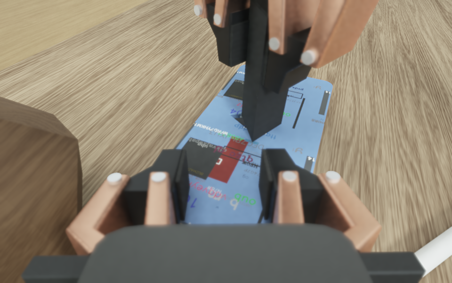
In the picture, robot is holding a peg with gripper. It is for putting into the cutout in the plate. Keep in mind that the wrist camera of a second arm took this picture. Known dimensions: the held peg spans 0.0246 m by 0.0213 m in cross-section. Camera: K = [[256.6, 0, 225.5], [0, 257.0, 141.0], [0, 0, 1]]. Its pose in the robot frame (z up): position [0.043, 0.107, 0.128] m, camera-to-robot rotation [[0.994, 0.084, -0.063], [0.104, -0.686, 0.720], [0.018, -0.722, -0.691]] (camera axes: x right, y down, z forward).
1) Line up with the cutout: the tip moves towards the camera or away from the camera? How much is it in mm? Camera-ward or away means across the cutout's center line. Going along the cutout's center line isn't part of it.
6.2 mm away
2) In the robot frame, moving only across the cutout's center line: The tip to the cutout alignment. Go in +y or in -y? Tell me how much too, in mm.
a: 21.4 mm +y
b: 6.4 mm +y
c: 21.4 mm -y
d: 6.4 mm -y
b
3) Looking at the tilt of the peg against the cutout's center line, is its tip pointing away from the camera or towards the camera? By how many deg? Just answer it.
0 degrees
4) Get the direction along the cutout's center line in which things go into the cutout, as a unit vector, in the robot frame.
[0.00, 0.00, -1.00]
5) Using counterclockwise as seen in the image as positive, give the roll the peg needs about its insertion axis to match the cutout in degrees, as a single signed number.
26
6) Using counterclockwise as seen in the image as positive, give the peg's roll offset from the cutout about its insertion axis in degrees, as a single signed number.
-26
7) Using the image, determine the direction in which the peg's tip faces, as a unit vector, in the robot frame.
[0.00, -0.01, -1.00]
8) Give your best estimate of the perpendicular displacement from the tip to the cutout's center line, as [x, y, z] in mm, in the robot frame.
[-3.8, 6.4, 0.0]
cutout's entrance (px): (251, 120)
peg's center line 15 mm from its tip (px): (261, 106)
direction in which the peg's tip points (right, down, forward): [-0.02, 0.73, 0.69]
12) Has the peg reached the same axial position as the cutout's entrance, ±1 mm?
yes
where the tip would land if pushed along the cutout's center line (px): (258, 127)
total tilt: 0 degrees
